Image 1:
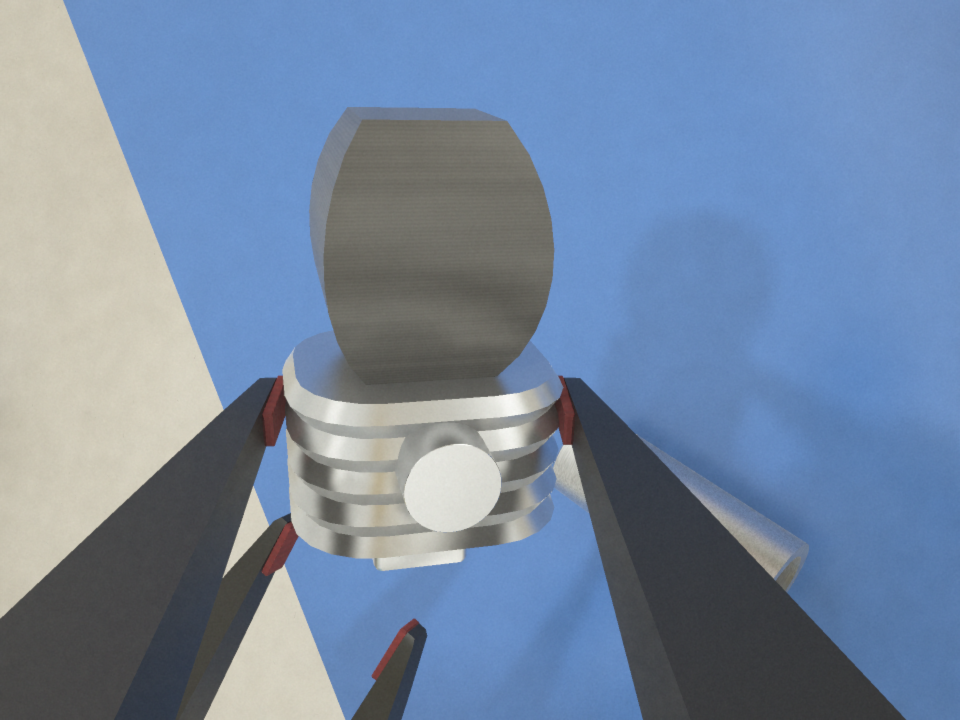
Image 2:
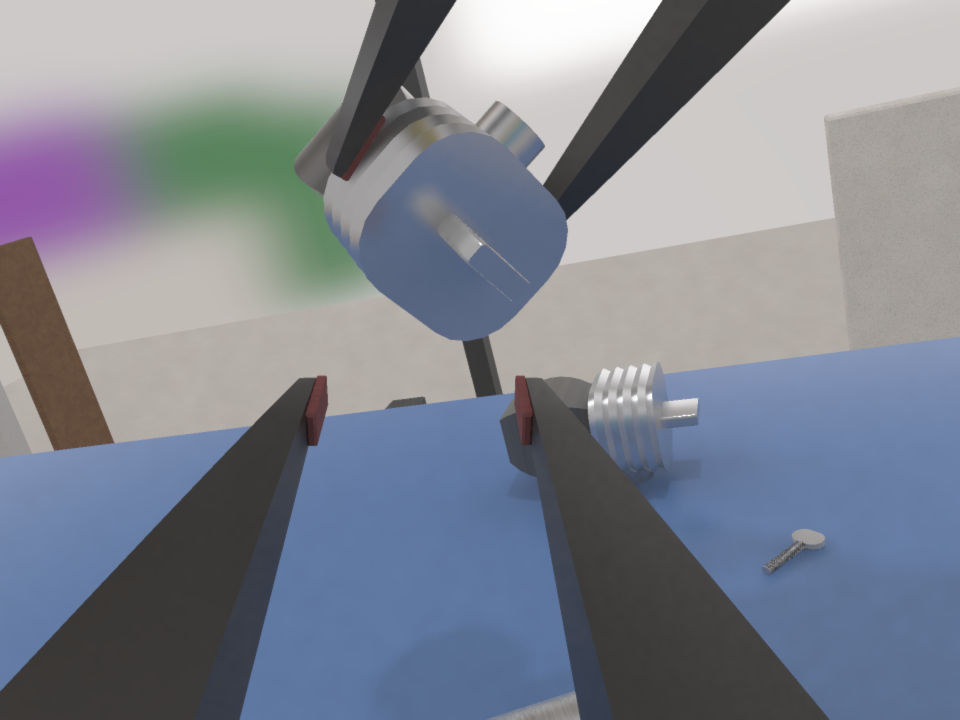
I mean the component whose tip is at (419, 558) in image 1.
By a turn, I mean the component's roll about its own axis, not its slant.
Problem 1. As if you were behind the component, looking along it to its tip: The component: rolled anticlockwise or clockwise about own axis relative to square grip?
Anticlockwise

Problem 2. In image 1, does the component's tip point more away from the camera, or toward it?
Away

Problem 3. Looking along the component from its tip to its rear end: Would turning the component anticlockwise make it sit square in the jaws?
Yes
